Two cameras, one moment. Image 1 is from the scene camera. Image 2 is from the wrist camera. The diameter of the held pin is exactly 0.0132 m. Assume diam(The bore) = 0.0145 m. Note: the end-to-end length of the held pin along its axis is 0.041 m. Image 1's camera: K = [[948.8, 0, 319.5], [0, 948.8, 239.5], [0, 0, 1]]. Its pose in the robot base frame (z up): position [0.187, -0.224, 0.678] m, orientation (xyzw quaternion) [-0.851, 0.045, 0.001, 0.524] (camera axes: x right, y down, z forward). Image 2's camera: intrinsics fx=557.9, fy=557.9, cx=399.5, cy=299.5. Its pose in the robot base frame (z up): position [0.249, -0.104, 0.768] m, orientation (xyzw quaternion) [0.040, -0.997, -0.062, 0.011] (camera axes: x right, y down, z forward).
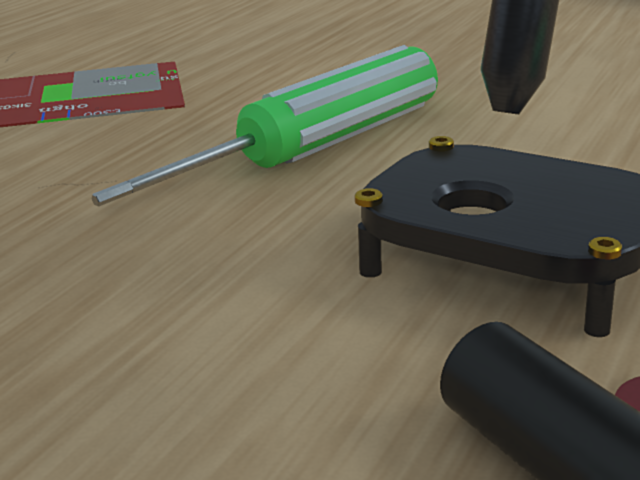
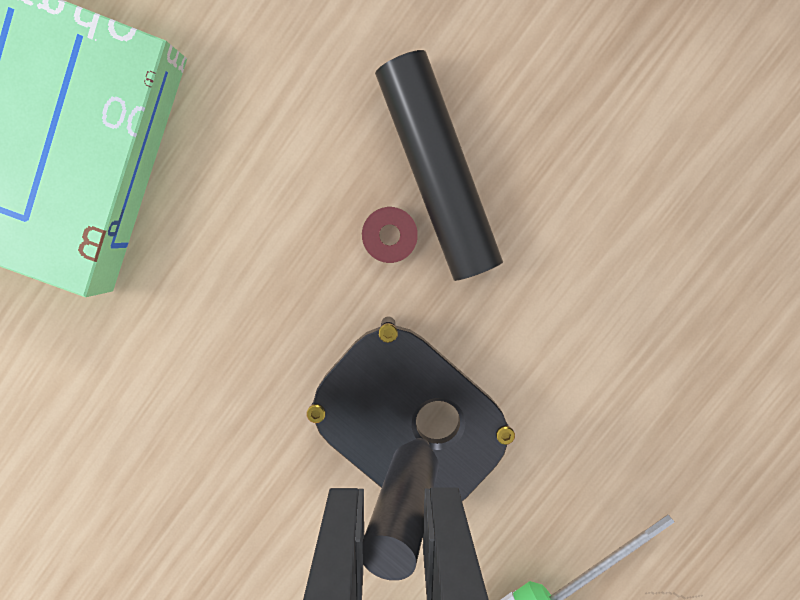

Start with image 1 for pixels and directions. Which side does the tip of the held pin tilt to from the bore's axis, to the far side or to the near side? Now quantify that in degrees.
near side, 19°
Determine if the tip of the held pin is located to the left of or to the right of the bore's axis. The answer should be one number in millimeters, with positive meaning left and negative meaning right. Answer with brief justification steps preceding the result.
Tip at (505, 112), bore at (472, 196)
Gap along the axis ≈ 18.0 mm
Pushed straight in, it lands at (502, 193)
Its miss has a component of 30.1 px right
Scale that way ≈ 4.78 px/mm
Offset = 30.1 / 4.78 = 6.3 mm
Answer: -6.3
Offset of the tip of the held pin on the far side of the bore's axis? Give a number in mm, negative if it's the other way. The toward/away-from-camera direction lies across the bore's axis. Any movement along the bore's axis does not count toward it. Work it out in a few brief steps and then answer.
Image 1: tip at (505, 112), bore at (472, 196)
Image 2: tip at (420, 445), bore at (438, 424)
Let g be the gap along the axis, d the offset away from image 1's camera, and s the offset to the right in image 1
s ≈ 6.3 mm
In image 1 it looks 17.2 mm out along the axis: 0.91 g + 0.41 d - 0.01 s = 17.2
In image 2 it looks 4.8 mm out along the axis: 0.35 g + 0.79 d - 0.51 s = 4.8
Solving: g = 18.0 mm, d = 2.2 mm
Answer: 2.2
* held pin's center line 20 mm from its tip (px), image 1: (523, 13)
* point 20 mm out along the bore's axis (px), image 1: (474, 106)
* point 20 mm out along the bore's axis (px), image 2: (444, 448)
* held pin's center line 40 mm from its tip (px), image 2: (388, 553)
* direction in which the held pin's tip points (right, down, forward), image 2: [0.21, -0.37, 0.90]
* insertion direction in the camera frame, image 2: [-0.02, -0.12, 0.99]
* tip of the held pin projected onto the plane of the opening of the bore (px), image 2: (417, 424)
